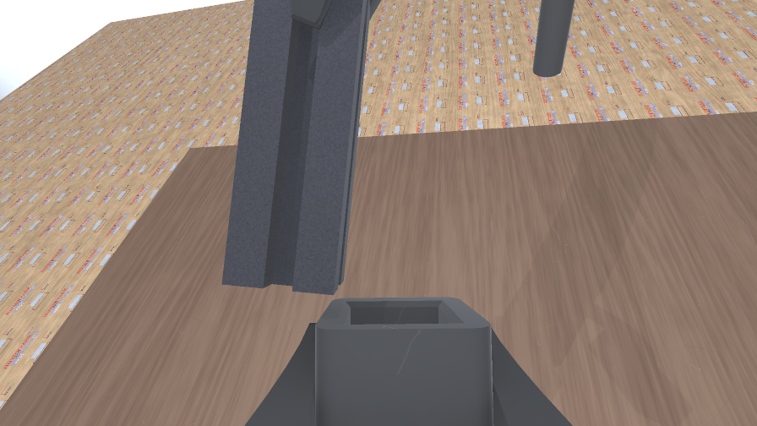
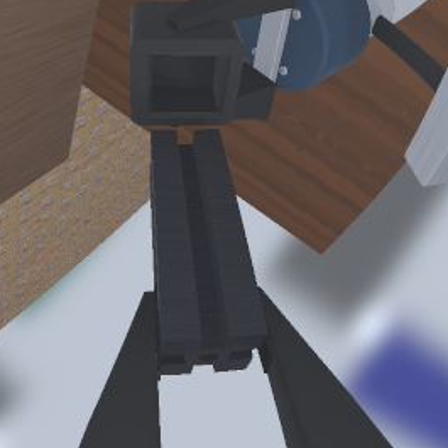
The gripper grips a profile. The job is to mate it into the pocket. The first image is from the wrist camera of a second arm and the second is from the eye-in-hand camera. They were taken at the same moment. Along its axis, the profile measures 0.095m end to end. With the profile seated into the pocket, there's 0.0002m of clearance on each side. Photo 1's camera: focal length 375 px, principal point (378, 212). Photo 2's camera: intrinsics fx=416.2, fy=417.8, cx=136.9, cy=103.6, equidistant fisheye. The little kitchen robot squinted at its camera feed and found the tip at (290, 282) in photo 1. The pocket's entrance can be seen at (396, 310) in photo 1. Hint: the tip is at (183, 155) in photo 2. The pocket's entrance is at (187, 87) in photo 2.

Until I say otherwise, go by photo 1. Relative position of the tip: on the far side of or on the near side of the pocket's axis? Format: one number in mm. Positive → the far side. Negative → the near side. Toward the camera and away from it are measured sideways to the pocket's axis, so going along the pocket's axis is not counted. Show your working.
Photo 1: tip at (290, 282), pocket at (396, 310)
Photo 2: tip at (183, 155), pocket at (187, 87)
Let g be the gap along the axis, d the offset away from photo 1's camera, and s the offset to the right in photo 1
s ≈ -32.2 mm
In photo 1 it looks 8.5 mm out along the axis: 0.98 g + 0.19 d + 0.03 s = 8.5
In photo 2 it looks -6.7 mm across the axis (right is positive): -0.99 d + 0.1 s = -6.7
Solving: g = 9.0 mm, d = 3.5 mm
So: 3.5

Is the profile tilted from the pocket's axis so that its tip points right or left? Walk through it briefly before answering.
Tip at (290, 282)
50 mm back along its center line: (307, 122)
If it were straight, that would be at (291, 121)
The difference has a component of 16.7 px right
At about 3.23 px/mm, that's 16.7 / 3.23 = 5.2 mm
Its tail end leans asin(5.2 / 50) = 6° that way, so its tip points left
So: left

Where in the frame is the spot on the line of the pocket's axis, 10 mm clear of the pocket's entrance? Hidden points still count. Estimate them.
(396, 277)

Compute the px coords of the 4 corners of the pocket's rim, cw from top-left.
(350, 302), (438, 301), (456, 321), (341, 322)

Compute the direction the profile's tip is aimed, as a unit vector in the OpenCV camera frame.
[-0.09, 0.99, -0.05]

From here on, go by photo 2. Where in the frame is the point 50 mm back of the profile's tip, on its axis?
(194, 243)

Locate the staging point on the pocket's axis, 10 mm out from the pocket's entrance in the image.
(190, 102)

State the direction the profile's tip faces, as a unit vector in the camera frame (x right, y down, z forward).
[-0.01, -0.56, 0.83]

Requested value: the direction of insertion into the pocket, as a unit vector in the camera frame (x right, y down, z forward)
[0.00, -0.64, 0.77]

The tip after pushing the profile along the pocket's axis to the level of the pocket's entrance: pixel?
(181, 142)

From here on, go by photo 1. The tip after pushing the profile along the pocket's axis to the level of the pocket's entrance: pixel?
(290, 311)
